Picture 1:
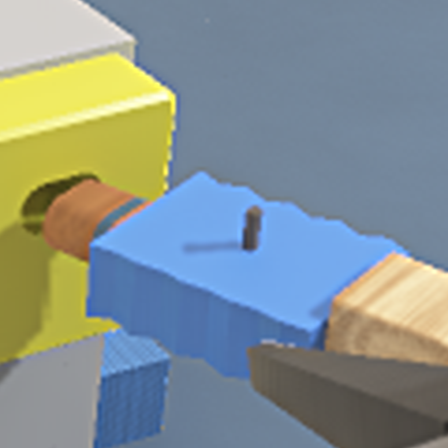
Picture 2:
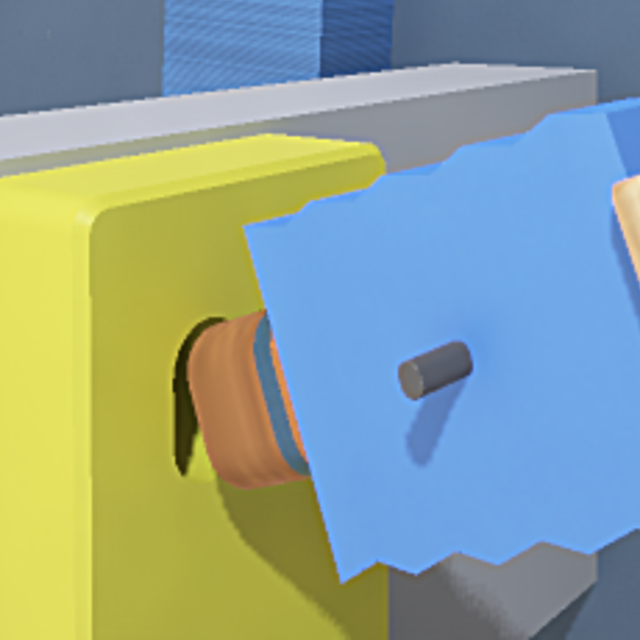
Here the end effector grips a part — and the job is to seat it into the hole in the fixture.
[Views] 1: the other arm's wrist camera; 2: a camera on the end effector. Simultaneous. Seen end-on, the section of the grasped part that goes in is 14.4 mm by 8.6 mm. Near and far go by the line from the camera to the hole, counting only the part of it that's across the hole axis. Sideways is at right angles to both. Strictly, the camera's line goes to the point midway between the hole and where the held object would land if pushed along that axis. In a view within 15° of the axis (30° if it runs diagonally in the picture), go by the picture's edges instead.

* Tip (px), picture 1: (70, 212)
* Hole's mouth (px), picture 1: (61, 203)
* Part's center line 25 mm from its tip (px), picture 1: (210, 268)
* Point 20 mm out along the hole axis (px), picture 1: (135, 268)
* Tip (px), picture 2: (231, 406)
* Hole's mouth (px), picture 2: (209, 399)
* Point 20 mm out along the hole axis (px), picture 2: (390, 447)
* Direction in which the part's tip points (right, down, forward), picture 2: [-0.74, 0.35, 0.58]
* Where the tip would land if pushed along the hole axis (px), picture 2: (210, 400)
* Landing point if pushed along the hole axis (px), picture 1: (61, 204)
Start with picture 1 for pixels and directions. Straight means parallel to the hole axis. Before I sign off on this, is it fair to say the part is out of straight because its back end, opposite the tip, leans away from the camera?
Yes
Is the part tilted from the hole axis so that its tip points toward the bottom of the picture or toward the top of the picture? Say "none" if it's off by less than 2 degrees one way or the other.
Down
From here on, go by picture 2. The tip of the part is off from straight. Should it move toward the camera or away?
toward
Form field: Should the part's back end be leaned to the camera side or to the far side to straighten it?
The back end should be leaned 11° to the far side.
